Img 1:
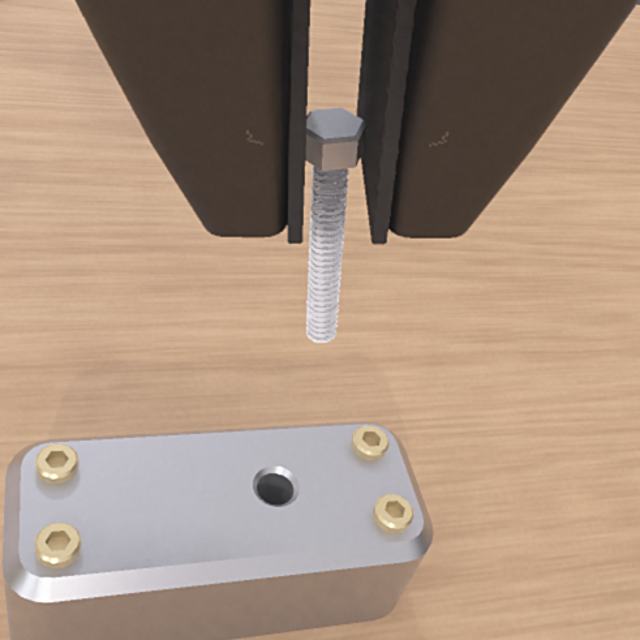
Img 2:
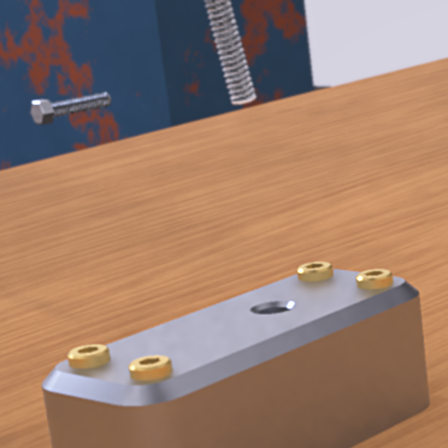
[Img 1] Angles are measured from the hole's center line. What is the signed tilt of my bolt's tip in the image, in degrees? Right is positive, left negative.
9.3°
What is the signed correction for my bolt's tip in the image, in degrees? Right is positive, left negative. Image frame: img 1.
-9.3°
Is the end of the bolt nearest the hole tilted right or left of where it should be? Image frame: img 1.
right
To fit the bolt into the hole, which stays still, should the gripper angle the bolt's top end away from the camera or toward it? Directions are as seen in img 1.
Angle the top end 2.8 degrees away from the camera.
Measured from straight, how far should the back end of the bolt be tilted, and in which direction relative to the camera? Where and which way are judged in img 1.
2.8°, away from the camera
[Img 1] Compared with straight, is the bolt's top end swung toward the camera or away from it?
The top end is swung toward the camera.
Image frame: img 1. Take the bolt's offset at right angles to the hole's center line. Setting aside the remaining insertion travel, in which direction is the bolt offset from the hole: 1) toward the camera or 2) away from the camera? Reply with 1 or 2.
2
